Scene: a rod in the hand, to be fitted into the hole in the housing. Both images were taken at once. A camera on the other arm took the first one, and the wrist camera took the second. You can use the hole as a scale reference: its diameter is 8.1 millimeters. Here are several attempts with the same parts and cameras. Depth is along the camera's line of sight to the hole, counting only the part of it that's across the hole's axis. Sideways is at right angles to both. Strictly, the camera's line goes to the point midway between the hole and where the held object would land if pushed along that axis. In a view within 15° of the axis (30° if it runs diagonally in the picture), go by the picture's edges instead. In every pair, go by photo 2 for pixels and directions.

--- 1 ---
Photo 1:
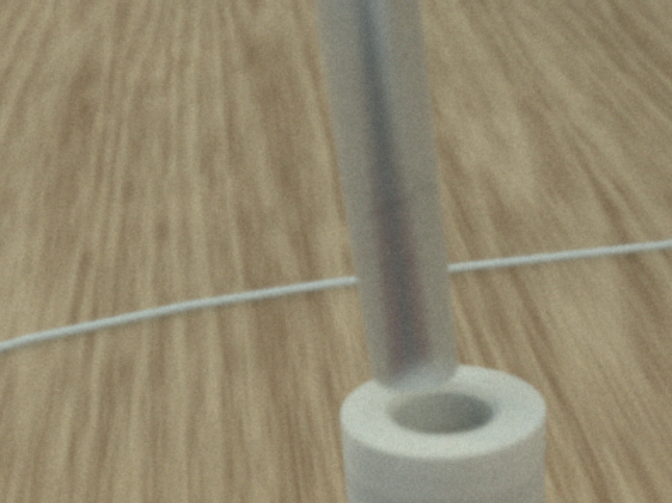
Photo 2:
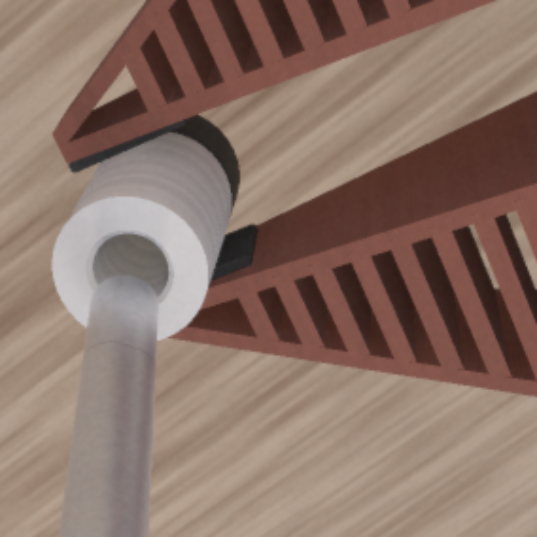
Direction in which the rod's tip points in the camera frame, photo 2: [0.00, -0.49, 0.87]

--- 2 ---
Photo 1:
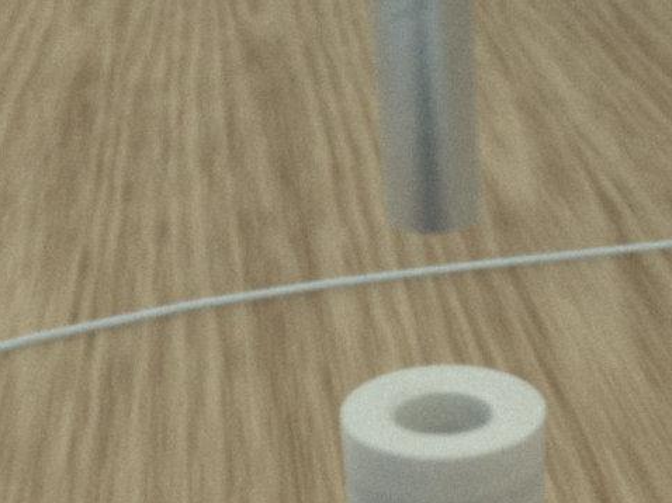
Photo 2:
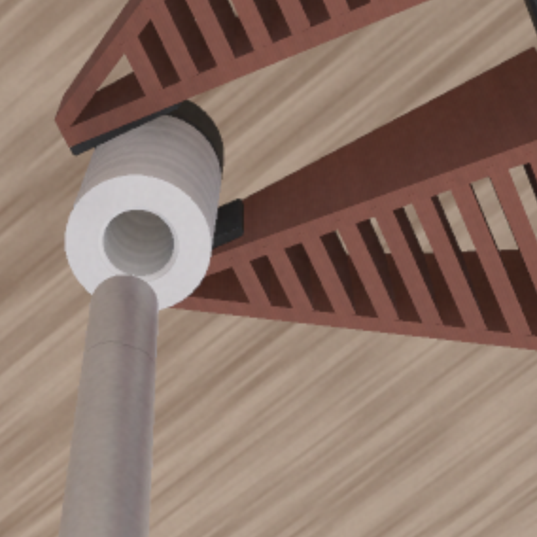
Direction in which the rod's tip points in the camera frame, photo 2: [0.00, -0.49, 0.87]

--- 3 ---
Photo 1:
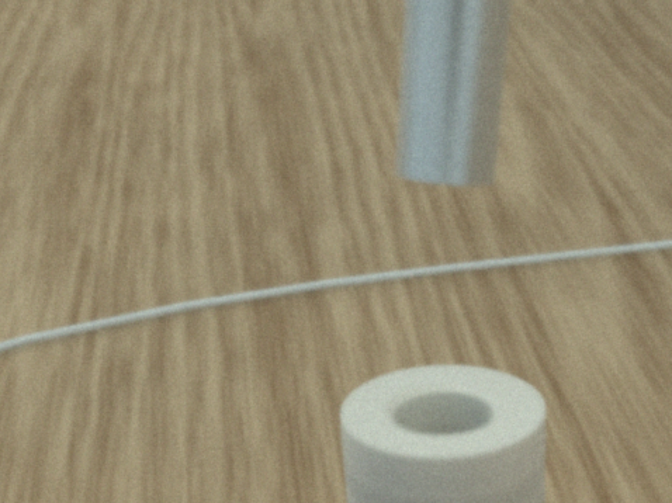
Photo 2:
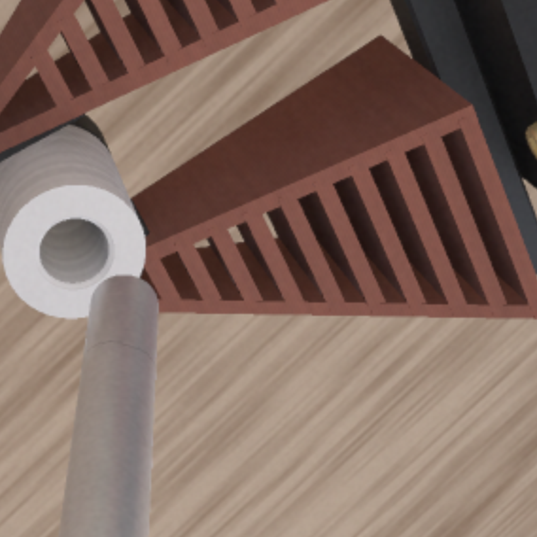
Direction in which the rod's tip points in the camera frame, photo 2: [0.00, -0.49, 0.87]

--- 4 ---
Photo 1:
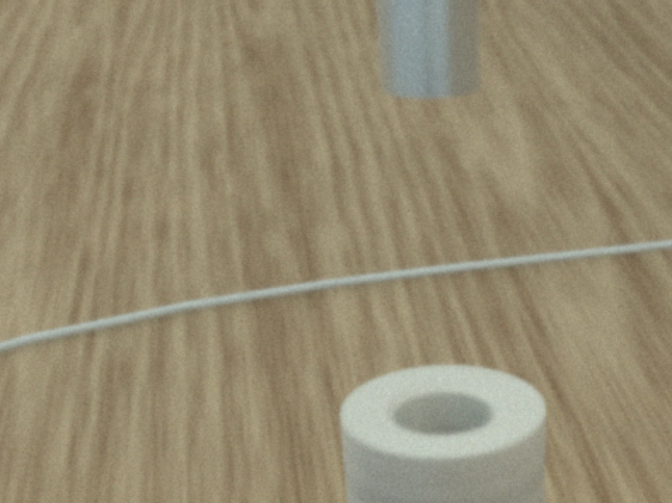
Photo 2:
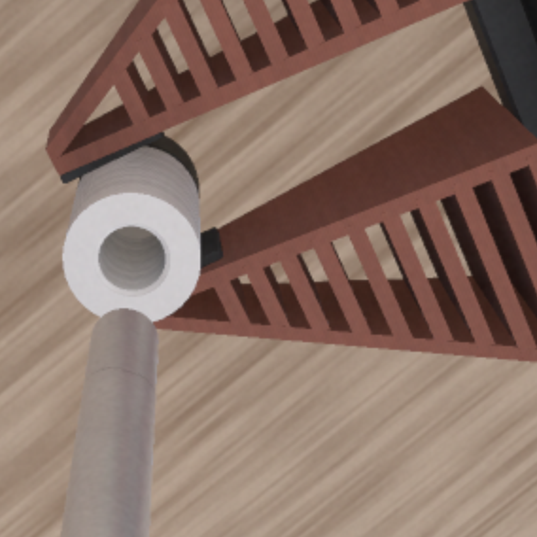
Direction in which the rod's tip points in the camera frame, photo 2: [0.00, -0.43, 0.90]
